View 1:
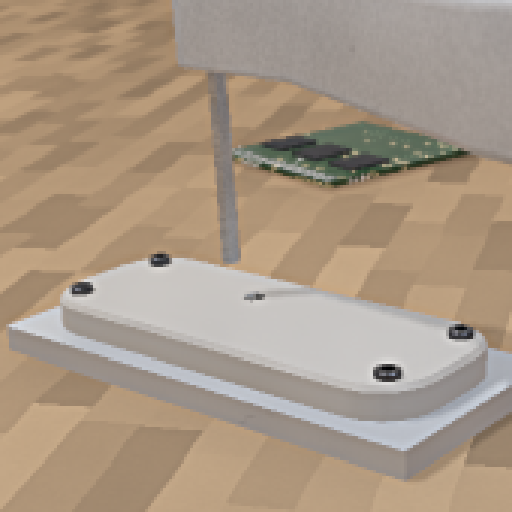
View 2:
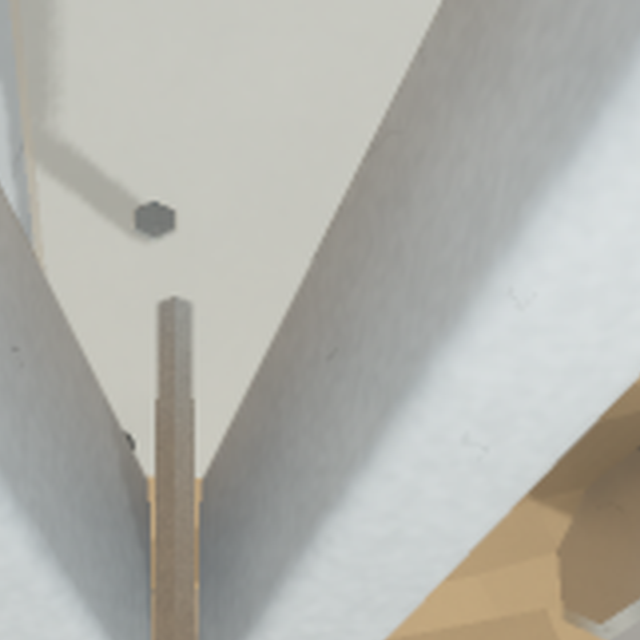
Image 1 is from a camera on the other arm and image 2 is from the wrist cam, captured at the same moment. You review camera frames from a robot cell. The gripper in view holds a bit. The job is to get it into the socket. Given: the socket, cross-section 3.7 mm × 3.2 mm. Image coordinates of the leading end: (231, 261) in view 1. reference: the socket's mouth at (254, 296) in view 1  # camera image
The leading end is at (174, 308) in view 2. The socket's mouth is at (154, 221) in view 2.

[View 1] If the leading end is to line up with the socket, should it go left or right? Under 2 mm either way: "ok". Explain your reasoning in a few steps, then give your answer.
Leading end at (231, 261), socket at (254, 296)
Gap along the axis ≈ 6.1 mm
Pushed straight in, it lands at (233, 296)
Its miss has a component of 20.3 px left
Scale that way ≈ 6.05 px/mm
Offset = 20.3 / 6.05 = 3.4 mm
Answer: right
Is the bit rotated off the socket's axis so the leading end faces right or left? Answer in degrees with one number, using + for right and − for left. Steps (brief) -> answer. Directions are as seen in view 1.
Leading end at (231, 261)
20 mm back along its center line: (222, 142)
If it were straight, that would be at (225, 141)
The difference has a component of 3.1 px left
At about 6.27 px/mm, that's 3.1 / 6.27 = 0.5 mm
Its tail end leans asin(0.5 / 20) = 1° that way, so its leading end points right
Answer: 1
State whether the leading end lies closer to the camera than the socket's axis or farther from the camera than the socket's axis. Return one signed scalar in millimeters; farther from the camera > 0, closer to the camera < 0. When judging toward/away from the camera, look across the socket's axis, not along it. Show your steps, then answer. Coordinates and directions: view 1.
View 1: leading end at (231, 261), socket at (254, 296)
View 2: leading end at (174, 308), socket at (154, 221)
Let g be the gap along the axis, d the offset away from view 1's camera, and s the offset to the right in view 1
s ≈ -3.4 mm
In view 1 it looks 6.0 mm out along the axis: 0.94 g + 0.33 d = 6.0
In view 2 it looks 1.9 mm across the axis (right is positive): -0.69 d - 0.72 s = 1.9
Solving: g = 6.1 mm, d = 0.8 mm
Answer: 0.8
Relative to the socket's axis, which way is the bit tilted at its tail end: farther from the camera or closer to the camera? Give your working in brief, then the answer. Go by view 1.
If it were straight, the bit would be seen about 72° from end-on
It's seen about 70° from end-on
Its tail end leans 72 - 70 = 2° closer to the camera, so its leading end points farther from the camera
Answer: closer
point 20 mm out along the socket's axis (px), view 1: (248, 178)
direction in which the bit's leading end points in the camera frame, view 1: [0.07, 0.94, 0.33]
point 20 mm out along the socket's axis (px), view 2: (142, 422)
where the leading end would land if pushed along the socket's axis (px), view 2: (177, 251)
